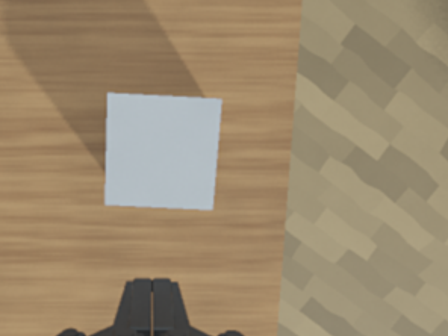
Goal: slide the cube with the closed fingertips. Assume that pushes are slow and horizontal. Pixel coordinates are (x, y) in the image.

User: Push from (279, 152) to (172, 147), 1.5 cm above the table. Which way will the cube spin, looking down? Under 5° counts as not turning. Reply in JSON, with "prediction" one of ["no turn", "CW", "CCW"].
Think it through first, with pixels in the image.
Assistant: In the image, it goes mostly left.
The center of mass is at (160, 148).
The push's line passes through the center of mass.
Pushing left, through the center of mass, slides it with almost no turn.
Answer: {"prediction": "no turn"}
